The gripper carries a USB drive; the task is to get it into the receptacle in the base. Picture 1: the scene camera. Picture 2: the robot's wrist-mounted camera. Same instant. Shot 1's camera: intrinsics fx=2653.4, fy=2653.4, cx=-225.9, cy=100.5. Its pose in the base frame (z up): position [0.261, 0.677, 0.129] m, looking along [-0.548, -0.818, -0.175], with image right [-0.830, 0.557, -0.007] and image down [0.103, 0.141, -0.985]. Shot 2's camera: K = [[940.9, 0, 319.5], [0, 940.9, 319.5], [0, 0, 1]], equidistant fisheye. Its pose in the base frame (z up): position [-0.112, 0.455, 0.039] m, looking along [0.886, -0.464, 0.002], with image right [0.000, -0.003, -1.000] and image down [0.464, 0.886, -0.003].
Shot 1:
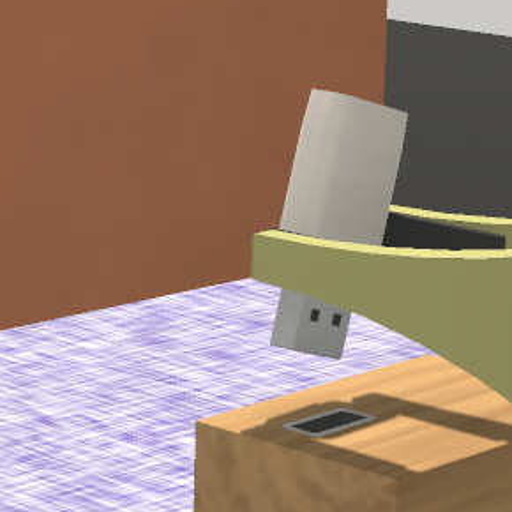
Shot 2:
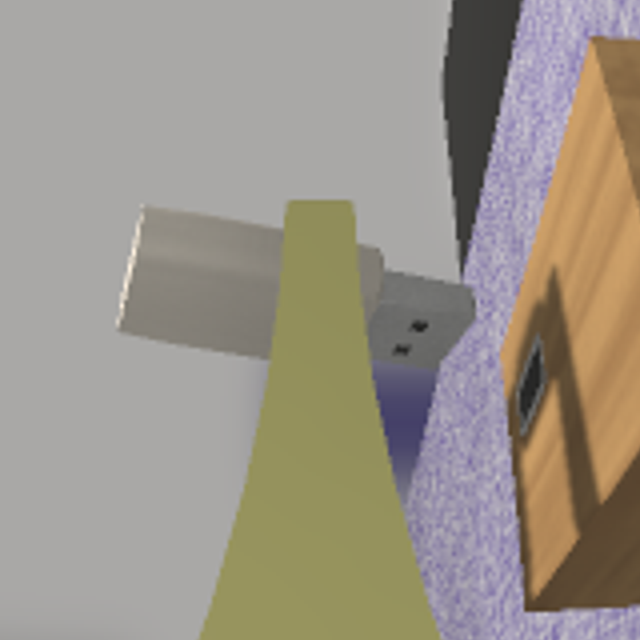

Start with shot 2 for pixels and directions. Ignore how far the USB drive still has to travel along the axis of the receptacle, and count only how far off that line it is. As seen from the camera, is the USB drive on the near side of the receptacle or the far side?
far
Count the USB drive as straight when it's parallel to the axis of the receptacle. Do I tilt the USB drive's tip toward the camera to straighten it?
Yes.
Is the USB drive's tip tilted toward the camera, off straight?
No.
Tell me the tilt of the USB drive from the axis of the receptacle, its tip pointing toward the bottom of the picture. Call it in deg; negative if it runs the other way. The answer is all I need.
9
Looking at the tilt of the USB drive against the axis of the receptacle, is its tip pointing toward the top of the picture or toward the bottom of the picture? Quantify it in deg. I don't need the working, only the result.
9° down
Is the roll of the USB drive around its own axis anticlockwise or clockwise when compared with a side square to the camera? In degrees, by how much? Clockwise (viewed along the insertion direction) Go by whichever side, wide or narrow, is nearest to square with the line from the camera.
35° anticlockwise
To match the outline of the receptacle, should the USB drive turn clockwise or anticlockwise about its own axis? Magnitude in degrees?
0°
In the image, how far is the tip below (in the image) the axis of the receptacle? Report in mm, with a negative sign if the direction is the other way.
-6.7
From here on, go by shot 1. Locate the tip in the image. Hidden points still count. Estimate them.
(305, 352)
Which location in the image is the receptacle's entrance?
(329, 422)
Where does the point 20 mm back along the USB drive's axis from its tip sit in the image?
(334, 220)
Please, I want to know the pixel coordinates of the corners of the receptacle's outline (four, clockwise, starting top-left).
(289, 426), (342, 410), (368, 417), (314, 433)
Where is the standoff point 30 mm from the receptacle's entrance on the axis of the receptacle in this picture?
(335, 221)
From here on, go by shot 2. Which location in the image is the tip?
(454, 329)
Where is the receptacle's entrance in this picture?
(530, 386)
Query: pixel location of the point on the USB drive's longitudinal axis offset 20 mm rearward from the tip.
(289, 300)
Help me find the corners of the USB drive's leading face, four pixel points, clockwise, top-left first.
(474, 285), (478, 319), (435, 371), (433, 339)
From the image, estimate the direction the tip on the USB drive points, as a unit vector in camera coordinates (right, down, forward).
[0.96, 0.17, 0.24]
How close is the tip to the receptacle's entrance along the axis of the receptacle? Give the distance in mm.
8.8 mm
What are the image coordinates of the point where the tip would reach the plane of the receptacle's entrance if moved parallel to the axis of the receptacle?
(527, 330)
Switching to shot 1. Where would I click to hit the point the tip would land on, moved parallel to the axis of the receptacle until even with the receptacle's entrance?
(303, 409)
